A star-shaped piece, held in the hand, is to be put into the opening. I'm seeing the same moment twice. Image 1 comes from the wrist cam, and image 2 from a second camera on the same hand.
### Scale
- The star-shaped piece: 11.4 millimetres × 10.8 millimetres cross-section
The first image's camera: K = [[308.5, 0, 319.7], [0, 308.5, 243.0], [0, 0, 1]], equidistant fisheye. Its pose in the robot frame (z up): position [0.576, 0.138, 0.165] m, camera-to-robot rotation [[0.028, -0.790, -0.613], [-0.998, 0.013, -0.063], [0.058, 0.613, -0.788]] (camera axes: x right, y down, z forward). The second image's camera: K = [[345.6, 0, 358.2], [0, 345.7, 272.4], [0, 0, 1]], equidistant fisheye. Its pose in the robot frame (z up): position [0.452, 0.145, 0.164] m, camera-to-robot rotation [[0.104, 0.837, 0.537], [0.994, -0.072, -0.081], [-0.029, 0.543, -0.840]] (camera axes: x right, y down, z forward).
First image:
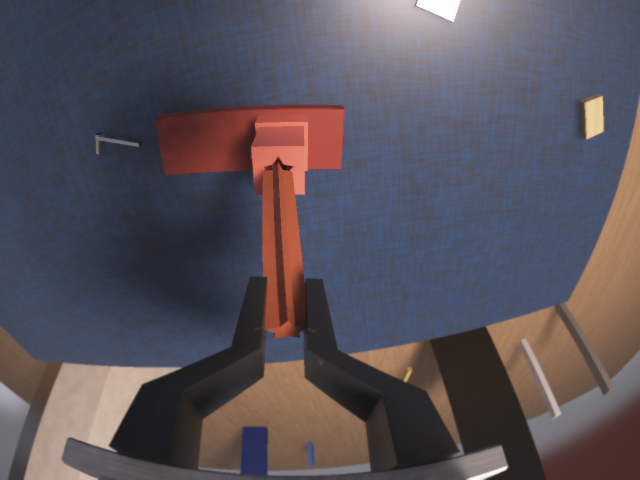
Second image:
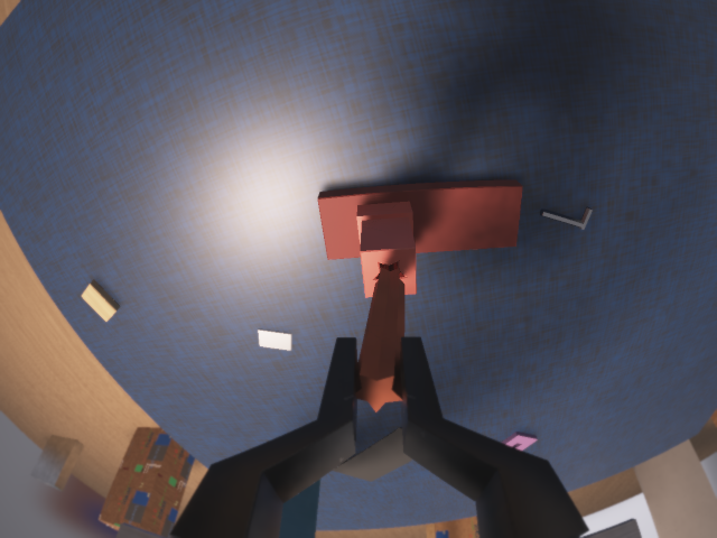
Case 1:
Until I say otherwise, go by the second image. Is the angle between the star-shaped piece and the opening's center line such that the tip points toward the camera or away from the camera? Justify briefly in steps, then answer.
If it were straight, the star-shaped piece would be seen about 34° from end-on
It's seen about 22° from end-on
Its rear end leans 34 - 22 = 12° toward the camera, so its tip points away from the camera
Answer: Away
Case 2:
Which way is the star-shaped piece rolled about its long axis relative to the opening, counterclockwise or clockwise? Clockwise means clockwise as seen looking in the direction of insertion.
Clockwise
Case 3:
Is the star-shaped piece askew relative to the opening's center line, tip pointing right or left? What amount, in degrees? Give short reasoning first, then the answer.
Tip at (390, 279)
50 mm back along its center line: (381, 356)
If it were straight, that would be at (398, 385)
The difference has a component of 14.4 px left
At about 3.93 px/mm, that's 14.4 / 3.93 = 3.7 mm
Its rear end leans asin(3.7 / 50) = 4° that way, so its tip points right
Answer: 4 degrees right
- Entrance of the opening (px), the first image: (278, 171)
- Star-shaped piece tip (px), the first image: (277, 175)
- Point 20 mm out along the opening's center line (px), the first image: (275, 195)
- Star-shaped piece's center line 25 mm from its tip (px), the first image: (279, 221)
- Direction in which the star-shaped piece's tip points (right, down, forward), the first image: [-0.13, -0.76, 0.64]
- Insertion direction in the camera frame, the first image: [-0.06, -0.61, 0.79]
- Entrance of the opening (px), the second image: (389, 274)
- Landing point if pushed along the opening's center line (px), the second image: (389, 274)
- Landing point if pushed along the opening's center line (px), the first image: (278, 171)
